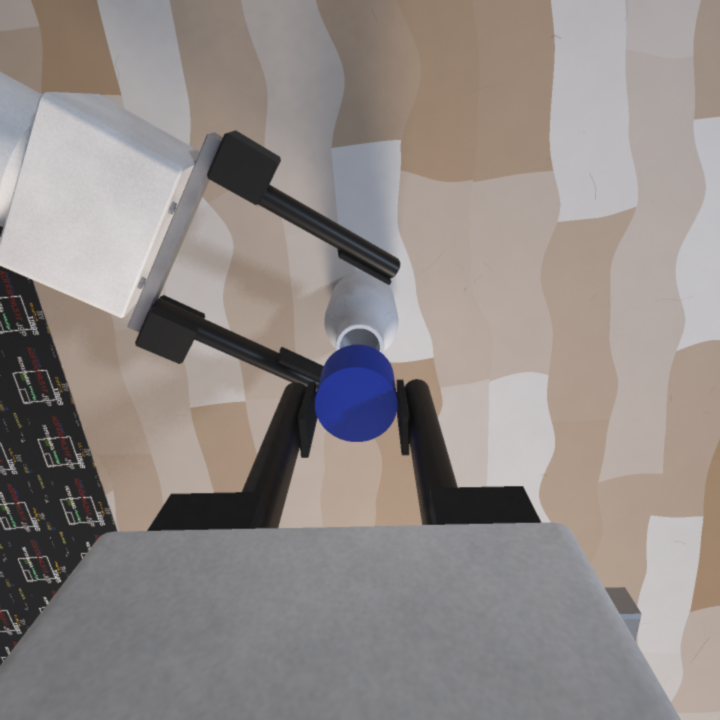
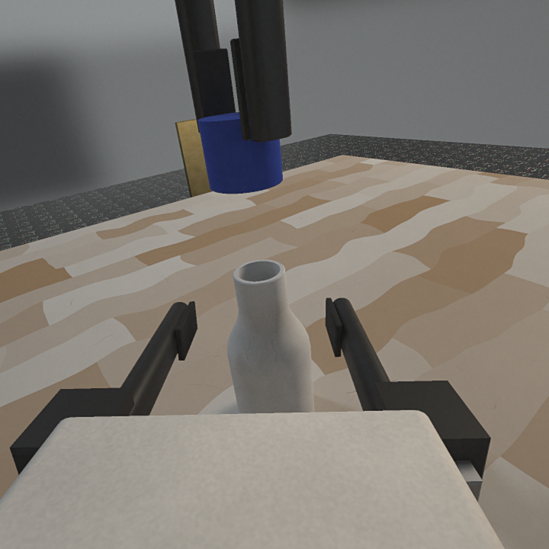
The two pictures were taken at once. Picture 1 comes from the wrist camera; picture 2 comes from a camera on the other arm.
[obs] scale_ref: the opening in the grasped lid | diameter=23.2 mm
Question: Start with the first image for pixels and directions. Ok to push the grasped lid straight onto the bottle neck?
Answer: Yes. It's lined up and straight, so slide it straight on.
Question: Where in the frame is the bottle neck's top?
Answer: (359, 347)
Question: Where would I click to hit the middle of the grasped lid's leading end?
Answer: (357, 378)
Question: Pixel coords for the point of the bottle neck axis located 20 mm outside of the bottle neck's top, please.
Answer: (358, 363)
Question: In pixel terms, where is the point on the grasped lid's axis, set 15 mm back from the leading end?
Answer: (356, 395)
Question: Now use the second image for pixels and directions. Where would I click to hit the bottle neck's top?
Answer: (258, 270)
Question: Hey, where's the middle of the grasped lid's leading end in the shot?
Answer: (246, 183)
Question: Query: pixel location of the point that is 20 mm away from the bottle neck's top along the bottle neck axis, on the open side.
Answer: (253, 226)
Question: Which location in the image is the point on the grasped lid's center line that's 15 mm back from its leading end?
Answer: (240, 141)
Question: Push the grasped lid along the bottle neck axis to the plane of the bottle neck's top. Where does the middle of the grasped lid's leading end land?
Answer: (257, 271)
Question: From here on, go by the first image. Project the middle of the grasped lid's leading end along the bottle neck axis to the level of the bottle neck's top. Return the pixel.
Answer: (359, 346)
